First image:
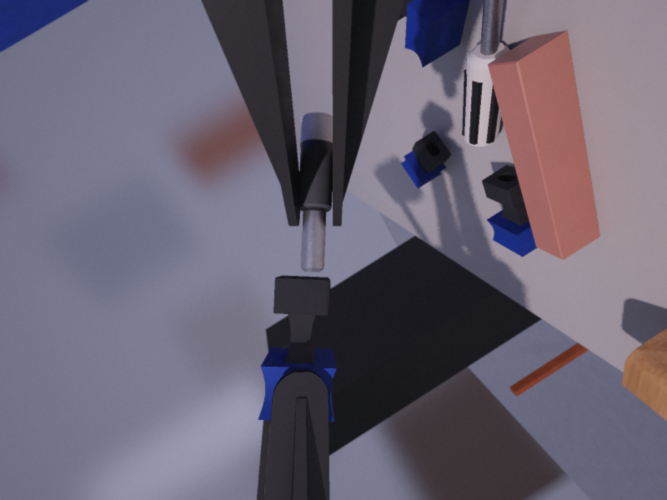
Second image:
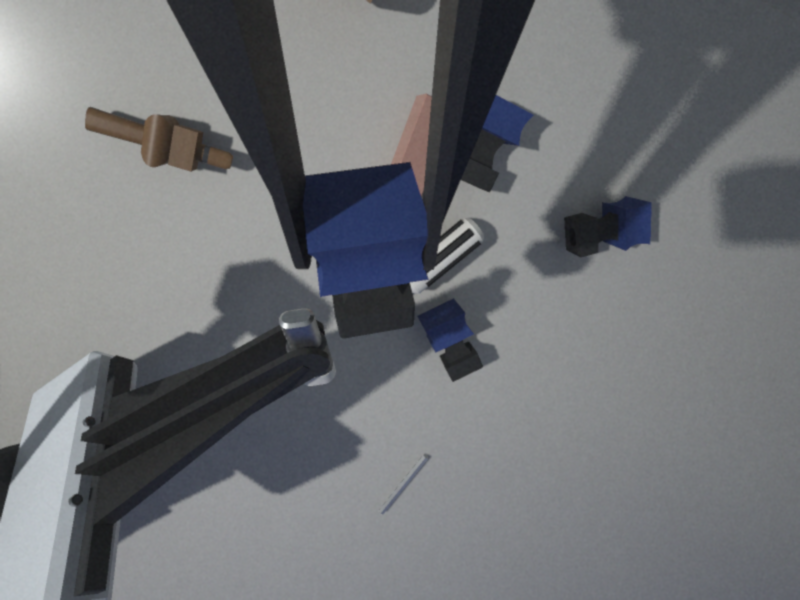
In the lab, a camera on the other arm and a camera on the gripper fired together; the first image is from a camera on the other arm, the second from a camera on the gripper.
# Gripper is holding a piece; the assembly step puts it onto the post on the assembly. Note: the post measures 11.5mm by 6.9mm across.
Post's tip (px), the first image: (312, 271)
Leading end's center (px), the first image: (304, 277)
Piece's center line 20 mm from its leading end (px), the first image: (301, 332)
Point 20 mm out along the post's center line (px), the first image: (309, 339)
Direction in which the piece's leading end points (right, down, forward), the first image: [0.04, -1.00, 0.04]
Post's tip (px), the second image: (295, 316)
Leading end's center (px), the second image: (372, 307)
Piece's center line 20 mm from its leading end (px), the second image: (369, 270)
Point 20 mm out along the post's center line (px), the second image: (282, 280)
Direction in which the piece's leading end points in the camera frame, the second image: [0.00, 0.54, 0.84]
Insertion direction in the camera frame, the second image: [0.00, 0.54, 0.84]
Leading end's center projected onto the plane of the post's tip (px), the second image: (373, 312)
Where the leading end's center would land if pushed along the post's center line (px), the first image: (304, 270)
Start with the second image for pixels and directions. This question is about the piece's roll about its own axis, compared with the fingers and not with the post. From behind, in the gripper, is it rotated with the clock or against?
against
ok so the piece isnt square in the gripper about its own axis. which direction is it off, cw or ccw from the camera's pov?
ccw
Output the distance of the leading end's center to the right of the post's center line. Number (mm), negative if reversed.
24.4
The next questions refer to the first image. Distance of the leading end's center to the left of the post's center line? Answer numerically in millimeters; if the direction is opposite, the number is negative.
2.5
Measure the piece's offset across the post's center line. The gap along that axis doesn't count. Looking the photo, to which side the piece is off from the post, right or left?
Left
